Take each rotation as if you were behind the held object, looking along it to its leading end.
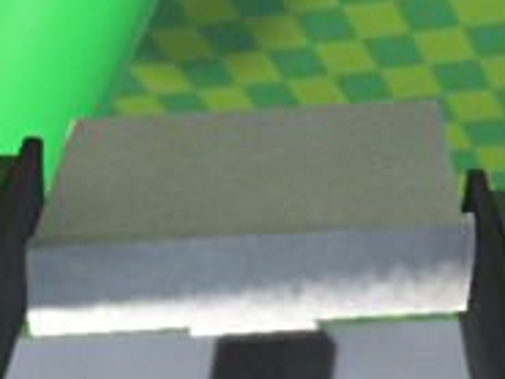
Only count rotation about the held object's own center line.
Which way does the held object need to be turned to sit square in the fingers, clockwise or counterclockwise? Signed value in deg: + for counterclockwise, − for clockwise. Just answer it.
-8
